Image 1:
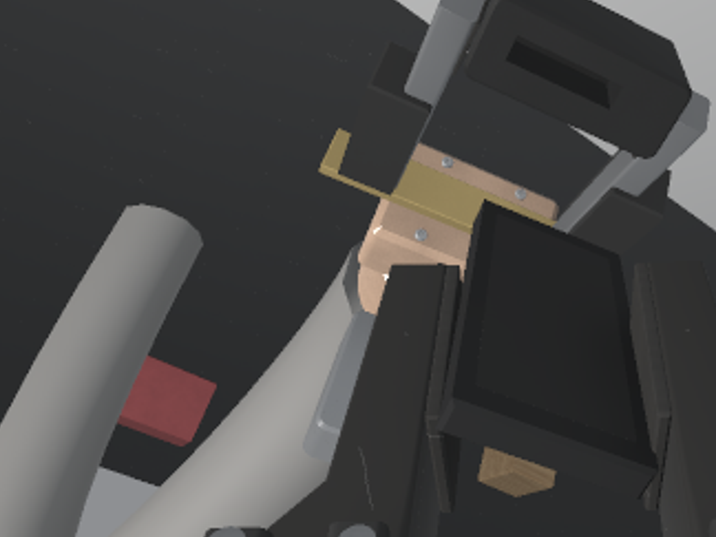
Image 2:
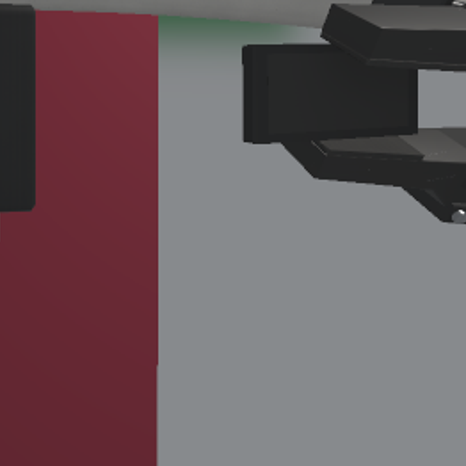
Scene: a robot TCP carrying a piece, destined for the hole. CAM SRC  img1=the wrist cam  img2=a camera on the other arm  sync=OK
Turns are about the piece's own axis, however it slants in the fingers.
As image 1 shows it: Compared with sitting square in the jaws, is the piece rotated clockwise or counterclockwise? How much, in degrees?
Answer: 25 degrees clockwise

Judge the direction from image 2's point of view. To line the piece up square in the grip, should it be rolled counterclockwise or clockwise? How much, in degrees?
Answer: 25 degrees clockwise

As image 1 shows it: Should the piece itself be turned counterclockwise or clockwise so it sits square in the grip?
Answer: Counterclockwise

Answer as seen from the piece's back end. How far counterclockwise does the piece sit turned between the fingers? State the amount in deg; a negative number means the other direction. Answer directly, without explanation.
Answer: -25
